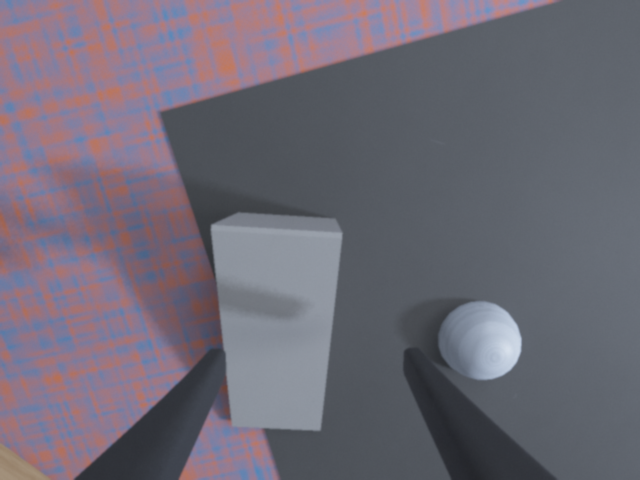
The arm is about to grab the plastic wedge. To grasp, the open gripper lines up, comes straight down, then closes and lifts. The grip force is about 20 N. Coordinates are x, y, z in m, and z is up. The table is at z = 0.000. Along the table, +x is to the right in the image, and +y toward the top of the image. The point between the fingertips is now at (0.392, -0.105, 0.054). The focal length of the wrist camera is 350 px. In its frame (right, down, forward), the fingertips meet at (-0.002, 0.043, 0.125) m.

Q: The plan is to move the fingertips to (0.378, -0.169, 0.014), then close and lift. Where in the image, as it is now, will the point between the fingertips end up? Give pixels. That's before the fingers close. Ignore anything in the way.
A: (286, 440)

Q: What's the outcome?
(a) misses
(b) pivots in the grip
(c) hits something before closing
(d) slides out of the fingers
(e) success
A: a
